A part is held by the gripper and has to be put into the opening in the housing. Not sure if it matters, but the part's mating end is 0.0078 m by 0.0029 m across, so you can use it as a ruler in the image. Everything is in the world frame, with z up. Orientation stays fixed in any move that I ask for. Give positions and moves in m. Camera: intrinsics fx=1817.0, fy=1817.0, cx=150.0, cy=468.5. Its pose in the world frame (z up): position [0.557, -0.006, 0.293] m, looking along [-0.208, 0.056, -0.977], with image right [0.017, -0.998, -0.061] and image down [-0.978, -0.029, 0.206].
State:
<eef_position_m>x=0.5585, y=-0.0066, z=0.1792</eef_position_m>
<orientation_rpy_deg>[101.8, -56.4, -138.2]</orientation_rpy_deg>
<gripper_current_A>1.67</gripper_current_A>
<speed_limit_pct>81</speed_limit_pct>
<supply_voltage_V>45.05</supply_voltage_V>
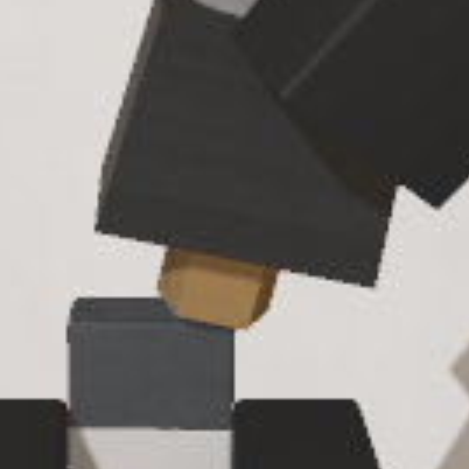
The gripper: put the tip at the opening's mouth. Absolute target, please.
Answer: x=0.5583, y=-0.0024, z=0.1760
